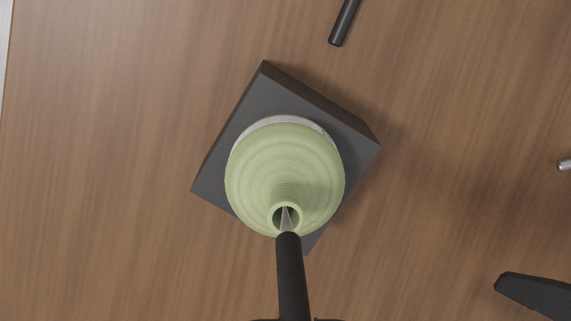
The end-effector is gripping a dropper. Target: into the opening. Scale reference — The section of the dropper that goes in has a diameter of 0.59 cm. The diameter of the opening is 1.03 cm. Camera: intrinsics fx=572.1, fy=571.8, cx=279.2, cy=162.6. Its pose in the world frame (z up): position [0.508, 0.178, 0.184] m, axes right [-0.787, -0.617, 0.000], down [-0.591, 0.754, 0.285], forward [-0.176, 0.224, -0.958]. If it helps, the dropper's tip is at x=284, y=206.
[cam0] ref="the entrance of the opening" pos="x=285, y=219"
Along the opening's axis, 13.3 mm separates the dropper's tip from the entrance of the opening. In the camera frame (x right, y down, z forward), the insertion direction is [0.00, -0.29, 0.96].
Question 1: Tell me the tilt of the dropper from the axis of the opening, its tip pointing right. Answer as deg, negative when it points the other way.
-2
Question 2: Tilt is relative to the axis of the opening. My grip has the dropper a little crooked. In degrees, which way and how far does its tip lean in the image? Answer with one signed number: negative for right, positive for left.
2°
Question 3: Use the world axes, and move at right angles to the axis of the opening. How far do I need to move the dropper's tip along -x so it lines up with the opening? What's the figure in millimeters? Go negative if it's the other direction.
6.6
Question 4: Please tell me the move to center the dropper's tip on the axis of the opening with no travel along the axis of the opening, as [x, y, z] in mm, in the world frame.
[-6.6, 7.5, 0.0]
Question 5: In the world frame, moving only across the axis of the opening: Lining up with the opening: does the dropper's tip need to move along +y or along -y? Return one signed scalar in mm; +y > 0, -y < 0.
7.5
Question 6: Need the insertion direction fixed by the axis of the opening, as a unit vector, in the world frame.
[0.00, 0.00, -1.00]
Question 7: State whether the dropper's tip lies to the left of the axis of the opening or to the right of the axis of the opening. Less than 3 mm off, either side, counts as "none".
none
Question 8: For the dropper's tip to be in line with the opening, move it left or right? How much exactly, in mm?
right, 0.3 mm
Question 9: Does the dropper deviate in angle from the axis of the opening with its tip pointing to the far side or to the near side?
near side
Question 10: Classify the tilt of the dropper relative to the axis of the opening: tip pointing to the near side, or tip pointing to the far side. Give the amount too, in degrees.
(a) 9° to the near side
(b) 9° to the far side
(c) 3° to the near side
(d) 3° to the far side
a
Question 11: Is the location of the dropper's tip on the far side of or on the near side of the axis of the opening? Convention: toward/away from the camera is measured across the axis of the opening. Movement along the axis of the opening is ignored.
near side
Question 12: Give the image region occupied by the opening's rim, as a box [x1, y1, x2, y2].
[272, 206, 299, 231]
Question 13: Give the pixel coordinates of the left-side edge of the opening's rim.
x=272, y=219
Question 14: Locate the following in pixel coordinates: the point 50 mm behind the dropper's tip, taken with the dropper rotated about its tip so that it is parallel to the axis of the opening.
x=286, y=274
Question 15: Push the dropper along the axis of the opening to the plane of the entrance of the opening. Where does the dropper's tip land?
x=284, y=194
